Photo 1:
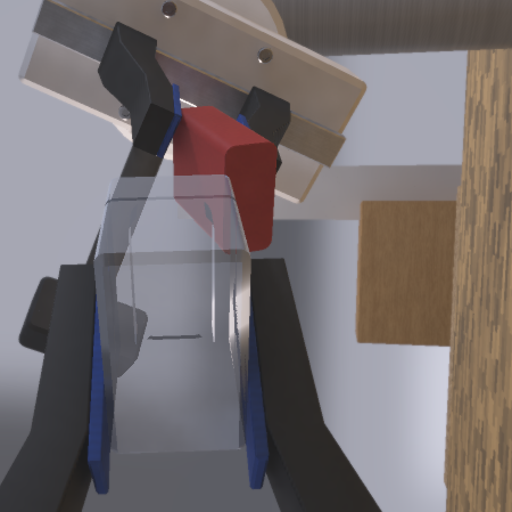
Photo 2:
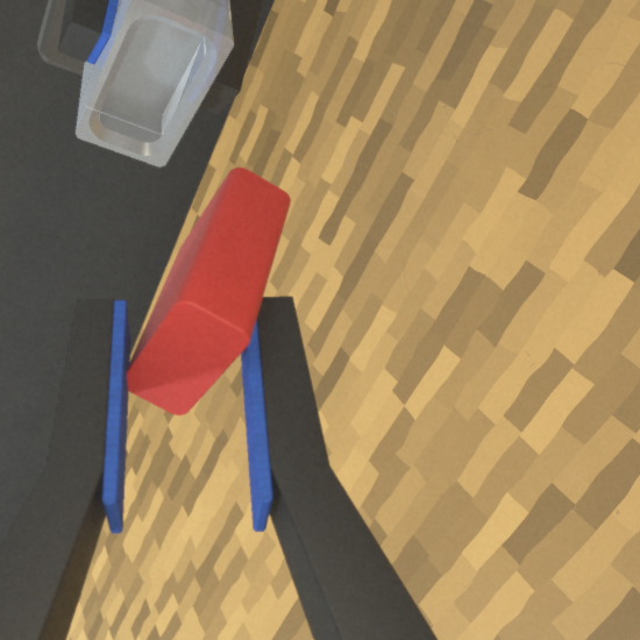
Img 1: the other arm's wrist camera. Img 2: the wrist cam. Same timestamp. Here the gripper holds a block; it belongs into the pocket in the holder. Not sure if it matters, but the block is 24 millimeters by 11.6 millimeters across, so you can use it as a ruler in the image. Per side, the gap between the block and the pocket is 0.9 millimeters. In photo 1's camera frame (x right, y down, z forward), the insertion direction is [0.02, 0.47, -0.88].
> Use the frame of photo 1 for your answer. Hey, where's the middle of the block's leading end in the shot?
(249, 200)

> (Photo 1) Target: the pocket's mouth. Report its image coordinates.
(172, 265)

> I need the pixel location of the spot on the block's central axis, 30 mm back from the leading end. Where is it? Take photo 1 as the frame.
(199, 159)

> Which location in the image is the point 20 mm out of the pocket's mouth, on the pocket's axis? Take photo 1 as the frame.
(171, 222)

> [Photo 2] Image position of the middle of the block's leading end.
(232, 227)

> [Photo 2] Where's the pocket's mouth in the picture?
(150, 91)

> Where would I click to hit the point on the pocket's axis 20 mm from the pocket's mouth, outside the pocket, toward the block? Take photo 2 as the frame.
(148, 160)

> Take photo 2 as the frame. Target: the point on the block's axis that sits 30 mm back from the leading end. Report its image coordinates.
(187, 347)

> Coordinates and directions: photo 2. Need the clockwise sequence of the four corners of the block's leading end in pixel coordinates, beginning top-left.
(235, 161), (296, 196), (229, 283), (175, 254)

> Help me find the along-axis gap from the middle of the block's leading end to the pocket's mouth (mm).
29 mm

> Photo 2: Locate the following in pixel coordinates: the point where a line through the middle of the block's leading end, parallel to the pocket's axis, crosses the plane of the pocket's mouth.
(225, 124)

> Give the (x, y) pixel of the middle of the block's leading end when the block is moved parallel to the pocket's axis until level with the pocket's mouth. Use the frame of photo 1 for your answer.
(268, 259)

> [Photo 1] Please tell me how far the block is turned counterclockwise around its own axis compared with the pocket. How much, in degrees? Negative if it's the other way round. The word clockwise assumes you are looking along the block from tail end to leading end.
1

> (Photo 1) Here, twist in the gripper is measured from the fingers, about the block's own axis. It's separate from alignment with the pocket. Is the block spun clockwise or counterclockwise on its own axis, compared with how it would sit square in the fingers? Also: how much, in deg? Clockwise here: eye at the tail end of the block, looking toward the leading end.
clockwise, 26 deg

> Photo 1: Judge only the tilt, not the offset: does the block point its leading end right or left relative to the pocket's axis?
right

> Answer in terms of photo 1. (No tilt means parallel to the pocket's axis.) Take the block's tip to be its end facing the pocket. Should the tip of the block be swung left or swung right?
It should be swung left.

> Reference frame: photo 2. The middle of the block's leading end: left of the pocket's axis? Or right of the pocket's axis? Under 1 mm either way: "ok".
right

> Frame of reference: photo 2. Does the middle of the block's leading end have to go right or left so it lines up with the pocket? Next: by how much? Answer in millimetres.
left, 14 mm
